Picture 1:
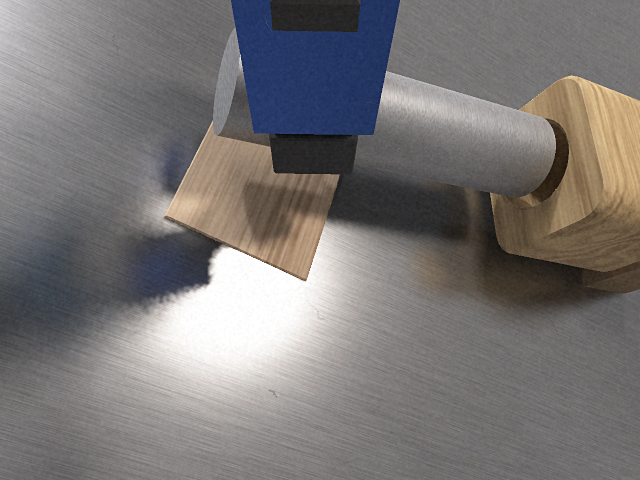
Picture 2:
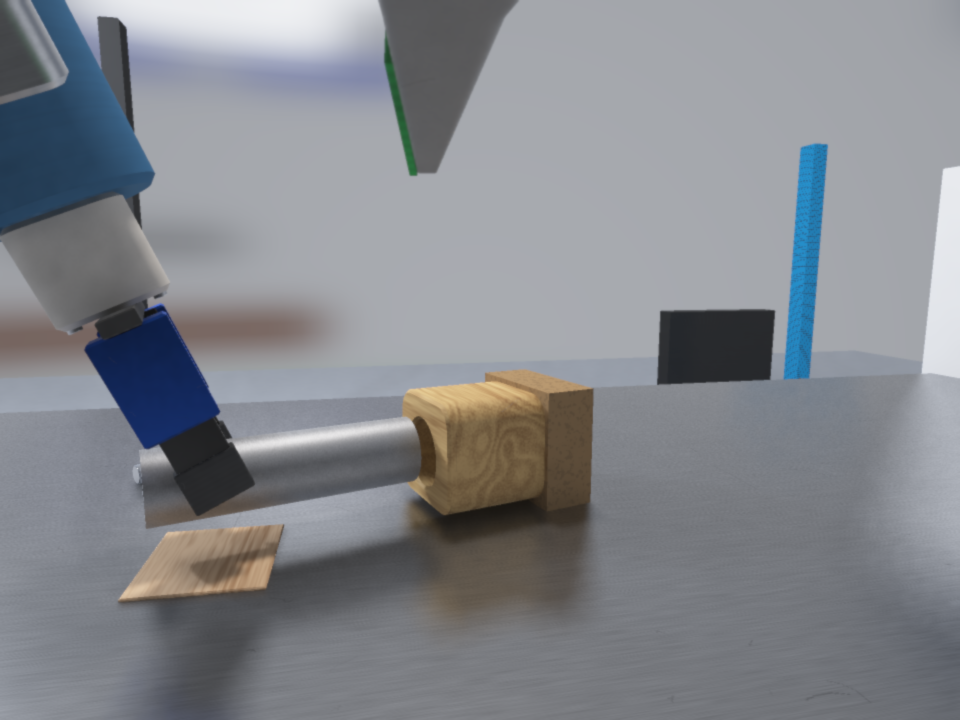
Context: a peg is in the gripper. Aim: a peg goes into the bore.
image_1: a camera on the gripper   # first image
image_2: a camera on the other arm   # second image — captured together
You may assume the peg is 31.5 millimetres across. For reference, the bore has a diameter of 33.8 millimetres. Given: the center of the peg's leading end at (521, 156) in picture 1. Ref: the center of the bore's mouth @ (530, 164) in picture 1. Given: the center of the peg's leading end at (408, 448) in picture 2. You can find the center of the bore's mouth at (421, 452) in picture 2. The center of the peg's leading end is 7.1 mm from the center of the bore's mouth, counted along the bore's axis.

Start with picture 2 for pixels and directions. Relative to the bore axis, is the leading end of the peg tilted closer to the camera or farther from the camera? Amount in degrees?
2 degrees farther
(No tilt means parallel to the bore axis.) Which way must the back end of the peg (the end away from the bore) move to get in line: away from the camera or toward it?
Away from the camera
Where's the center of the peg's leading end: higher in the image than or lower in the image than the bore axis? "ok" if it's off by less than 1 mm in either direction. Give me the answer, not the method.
higher
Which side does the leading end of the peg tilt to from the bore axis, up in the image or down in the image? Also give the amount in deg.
1 degree up
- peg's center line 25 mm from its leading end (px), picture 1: (469, 143)
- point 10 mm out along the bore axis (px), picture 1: (510, 158)
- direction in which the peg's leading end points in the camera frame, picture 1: [0.91, 0.13, 0.38]
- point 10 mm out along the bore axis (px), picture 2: (402, 455)
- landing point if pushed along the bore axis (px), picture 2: (421, 447)
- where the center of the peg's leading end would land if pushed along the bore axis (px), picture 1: (535, 160)
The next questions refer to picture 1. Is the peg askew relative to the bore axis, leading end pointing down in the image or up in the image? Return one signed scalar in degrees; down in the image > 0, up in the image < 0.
-2
